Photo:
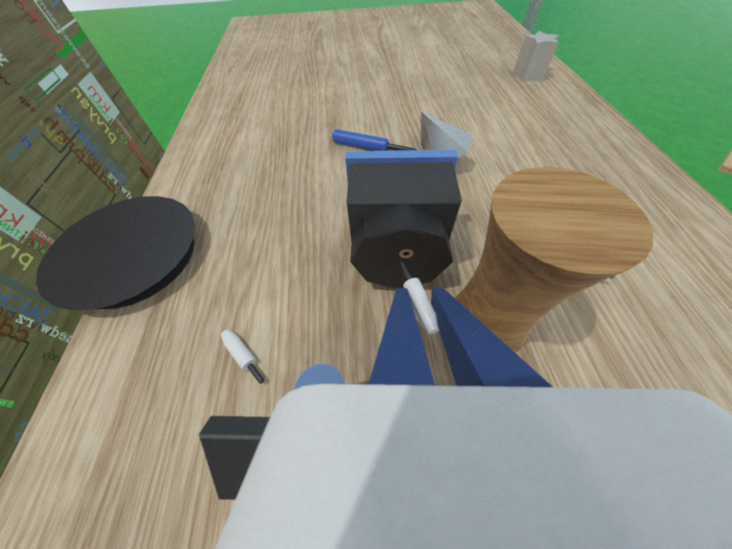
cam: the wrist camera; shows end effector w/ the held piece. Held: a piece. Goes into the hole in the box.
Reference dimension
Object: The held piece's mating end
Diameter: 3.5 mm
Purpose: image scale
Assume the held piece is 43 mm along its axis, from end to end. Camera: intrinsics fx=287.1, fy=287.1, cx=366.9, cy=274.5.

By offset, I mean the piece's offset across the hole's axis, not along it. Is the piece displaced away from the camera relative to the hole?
No
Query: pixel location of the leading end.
[401, 262]
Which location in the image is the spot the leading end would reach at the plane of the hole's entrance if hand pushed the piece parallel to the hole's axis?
[401, 252]
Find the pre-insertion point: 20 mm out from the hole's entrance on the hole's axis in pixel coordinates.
[408, 283]
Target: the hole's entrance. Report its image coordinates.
[406, 253]
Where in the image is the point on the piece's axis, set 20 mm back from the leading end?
[415, 292]
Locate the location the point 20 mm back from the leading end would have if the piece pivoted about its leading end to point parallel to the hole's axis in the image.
[403, 293]
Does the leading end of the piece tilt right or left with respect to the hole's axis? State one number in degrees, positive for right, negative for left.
-18
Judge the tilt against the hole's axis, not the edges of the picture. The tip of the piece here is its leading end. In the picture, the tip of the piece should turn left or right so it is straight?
right
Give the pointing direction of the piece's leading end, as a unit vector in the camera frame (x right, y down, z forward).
[-0.30, -0.79, 0.53]
